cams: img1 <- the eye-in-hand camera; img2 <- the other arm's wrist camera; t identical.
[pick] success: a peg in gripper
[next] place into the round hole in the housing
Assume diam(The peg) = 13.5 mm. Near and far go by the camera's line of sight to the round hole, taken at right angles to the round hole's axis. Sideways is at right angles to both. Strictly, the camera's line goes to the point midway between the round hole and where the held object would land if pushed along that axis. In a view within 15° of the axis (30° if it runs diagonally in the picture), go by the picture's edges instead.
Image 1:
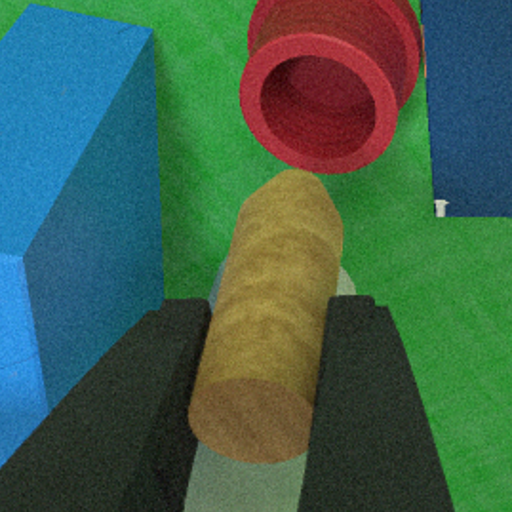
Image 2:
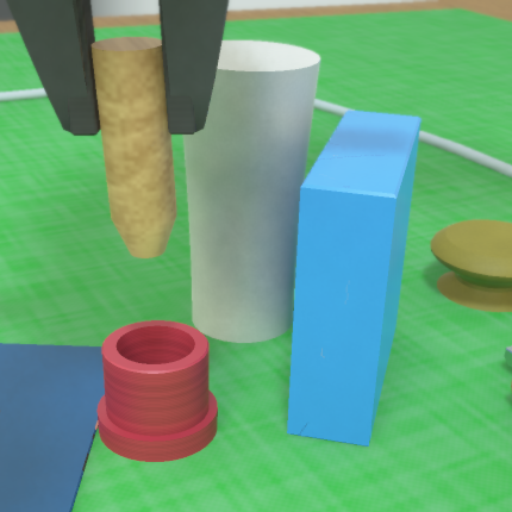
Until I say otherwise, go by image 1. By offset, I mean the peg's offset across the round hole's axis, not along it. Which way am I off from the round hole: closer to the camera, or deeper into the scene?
Closer to the camera.
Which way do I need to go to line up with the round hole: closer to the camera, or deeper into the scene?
Deeper into the scene.
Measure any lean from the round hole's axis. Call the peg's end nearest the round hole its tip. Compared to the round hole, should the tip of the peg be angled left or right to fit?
Right.
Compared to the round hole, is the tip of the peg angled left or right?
Left.
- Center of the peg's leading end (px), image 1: (298, 191)
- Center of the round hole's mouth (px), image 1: (318, 109)
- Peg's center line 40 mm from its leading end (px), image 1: (256, 409)
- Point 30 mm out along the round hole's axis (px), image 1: (283, 229)
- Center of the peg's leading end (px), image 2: (147, 251)
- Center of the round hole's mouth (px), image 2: (155, 344)
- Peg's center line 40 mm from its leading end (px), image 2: (128, 54)
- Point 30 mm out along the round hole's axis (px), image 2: (151, 218)
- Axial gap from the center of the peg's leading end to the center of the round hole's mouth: 0.0231 m
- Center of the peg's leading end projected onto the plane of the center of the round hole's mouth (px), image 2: (151, 346)
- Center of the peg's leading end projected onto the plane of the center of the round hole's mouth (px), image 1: (323, 103)
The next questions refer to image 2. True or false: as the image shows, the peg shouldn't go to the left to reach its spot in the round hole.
True
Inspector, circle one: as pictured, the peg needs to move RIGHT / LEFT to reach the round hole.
Right
